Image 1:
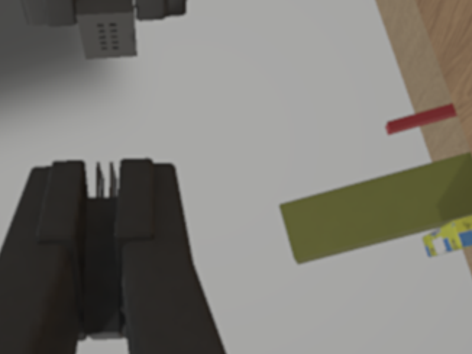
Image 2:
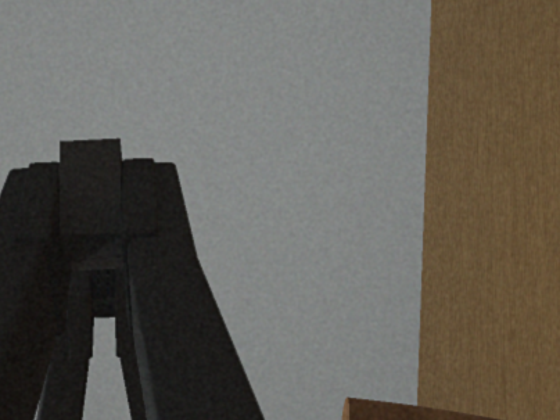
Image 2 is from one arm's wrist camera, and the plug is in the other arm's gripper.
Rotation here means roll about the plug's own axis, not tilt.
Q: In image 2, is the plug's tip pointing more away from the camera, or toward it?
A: Toward
